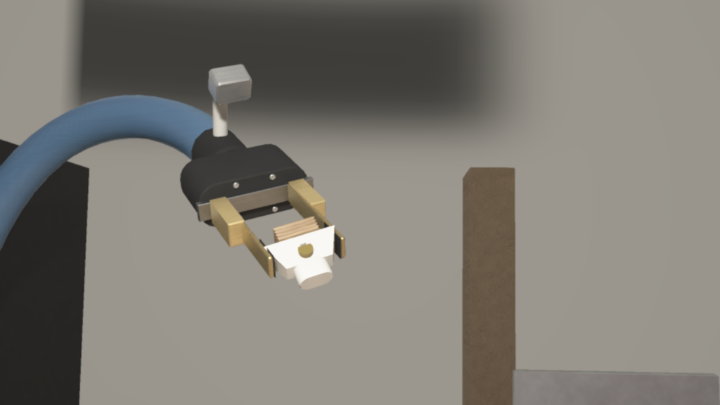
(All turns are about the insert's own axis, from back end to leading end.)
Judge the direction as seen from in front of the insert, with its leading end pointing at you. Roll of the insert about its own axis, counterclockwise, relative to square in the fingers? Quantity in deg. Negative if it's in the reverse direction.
8
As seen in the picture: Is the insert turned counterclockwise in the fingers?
Yes
